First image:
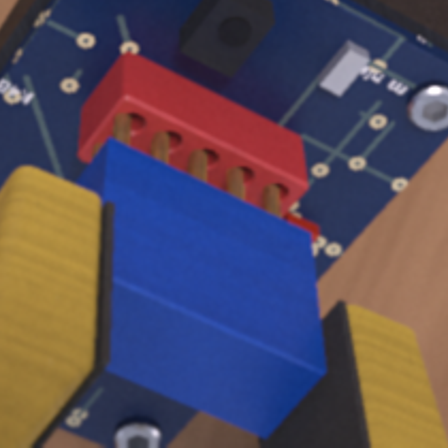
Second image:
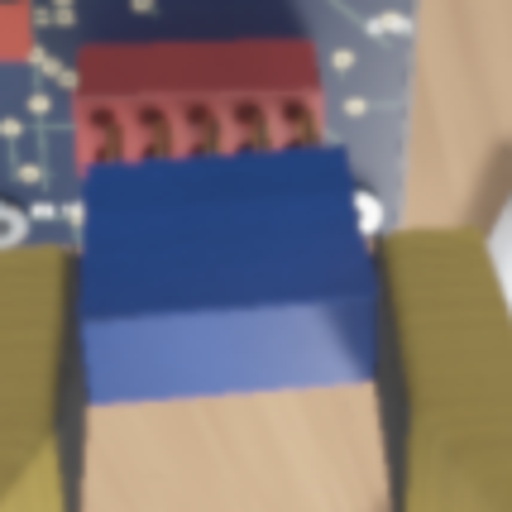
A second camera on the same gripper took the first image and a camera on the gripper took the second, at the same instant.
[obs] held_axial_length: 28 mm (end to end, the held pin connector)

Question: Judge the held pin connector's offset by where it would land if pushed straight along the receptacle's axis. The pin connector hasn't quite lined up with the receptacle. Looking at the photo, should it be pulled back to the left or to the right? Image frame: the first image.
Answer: It should be pulled back to the right.
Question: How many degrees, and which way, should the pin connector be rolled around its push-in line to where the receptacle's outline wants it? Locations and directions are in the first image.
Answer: 1.5° clockwise.
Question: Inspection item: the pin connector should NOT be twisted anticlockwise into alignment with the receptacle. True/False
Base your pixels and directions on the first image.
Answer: True
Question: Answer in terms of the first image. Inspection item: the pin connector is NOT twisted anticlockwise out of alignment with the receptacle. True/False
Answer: False
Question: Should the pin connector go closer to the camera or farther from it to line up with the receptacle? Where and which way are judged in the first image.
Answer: Farther
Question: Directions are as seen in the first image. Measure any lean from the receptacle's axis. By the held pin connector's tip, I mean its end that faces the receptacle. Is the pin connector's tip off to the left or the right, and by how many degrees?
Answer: The right, 1.5°
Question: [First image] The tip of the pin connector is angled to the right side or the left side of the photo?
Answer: It is angled to the right side.
